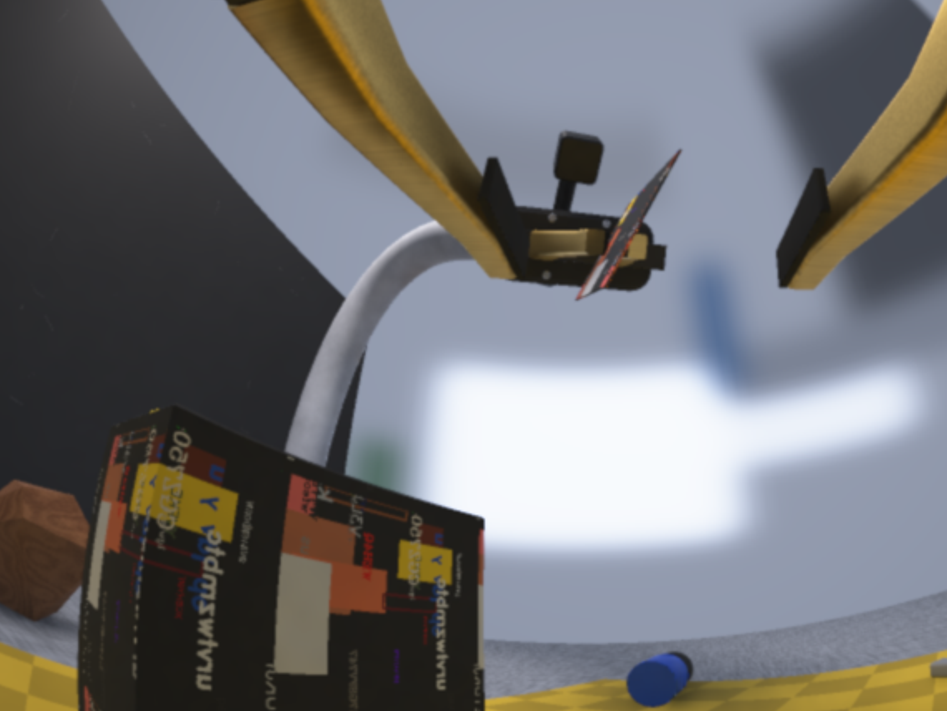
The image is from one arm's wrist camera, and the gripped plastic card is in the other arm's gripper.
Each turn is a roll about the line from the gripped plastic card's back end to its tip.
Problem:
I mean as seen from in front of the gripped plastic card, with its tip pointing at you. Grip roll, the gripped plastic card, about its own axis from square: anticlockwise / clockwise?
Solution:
Clockwise
